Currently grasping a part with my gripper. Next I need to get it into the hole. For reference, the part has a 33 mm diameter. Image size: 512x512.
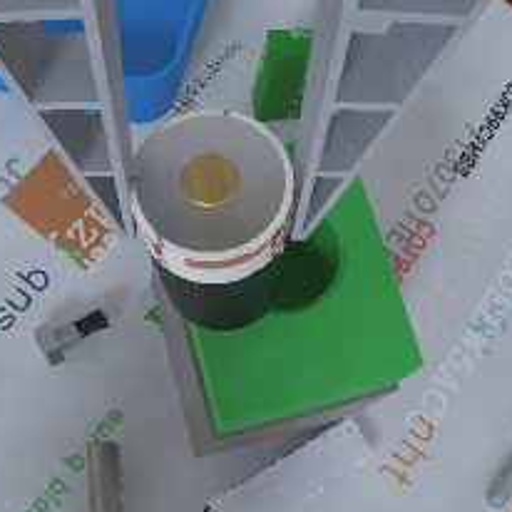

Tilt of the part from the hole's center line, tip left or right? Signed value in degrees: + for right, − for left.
4

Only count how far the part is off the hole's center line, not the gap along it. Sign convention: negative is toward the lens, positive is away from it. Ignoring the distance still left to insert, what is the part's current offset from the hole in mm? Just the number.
-10.9

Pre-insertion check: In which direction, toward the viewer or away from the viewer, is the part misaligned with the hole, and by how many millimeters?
Toward the viewer, 10.9 mm

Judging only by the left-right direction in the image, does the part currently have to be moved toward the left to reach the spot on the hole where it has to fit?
No
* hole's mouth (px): [281, 249]
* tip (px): [223, 272]
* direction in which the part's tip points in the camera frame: [0.07, 0.33, 0.94]
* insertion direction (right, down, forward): [0.00, 0.32, 0.95]
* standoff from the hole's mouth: 2.8 mm
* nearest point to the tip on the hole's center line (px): [282, 246]
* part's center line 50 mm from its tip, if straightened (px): [229, 202]
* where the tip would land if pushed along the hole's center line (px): [223, 275]
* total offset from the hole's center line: 18.2 mm
